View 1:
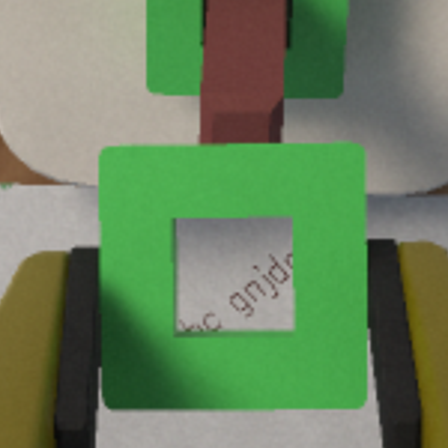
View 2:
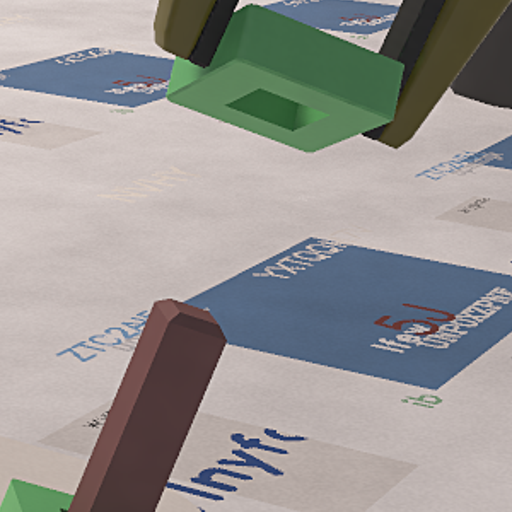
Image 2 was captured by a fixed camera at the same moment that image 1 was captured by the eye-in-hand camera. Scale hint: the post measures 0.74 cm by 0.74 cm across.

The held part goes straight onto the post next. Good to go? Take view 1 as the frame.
Not yet. Tilt the held part's tail end 27° away from the camera, pivoting on its leading end. Twist it 2° clockwise, as seen from its tail end. Shift the held part 1 mm away from the camera. Then push it straight on.

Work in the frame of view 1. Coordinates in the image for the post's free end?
(240, 137)

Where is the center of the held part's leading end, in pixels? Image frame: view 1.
(235, 272)

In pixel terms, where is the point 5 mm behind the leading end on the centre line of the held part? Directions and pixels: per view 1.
(233, 276)

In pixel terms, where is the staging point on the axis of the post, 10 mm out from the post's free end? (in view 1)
(238, 190)

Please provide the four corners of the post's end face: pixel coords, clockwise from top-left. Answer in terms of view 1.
(212, 111), (269, 112), (268, 163), (212, 161)

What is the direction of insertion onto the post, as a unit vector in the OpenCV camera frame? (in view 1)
[0.06, -0.52, 0.85]

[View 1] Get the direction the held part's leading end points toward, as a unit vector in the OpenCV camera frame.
[0.07, -0.07, 0.99]

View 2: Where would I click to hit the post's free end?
(194, 311)

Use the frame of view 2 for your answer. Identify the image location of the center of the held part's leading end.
(276, 110)

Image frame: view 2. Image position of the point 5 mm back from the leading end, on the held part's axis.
(285, 69)

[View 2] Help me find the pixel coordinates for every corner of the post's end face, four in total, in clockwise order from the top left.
(170, 298), (208, 311), (219, 324), (179, 312)

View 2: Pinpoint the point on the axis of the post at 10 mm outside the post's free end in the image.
(227, 232)

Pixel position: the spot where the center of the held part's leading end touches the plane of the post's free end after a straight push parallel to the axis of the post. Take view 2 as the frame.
(193, 309)

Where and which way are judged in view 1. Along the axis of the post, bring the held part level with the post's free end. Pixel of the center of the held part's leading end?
(241, 128)

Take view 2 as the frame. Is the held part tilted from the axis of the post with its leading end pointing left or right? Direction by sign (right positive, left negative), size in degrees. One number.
10
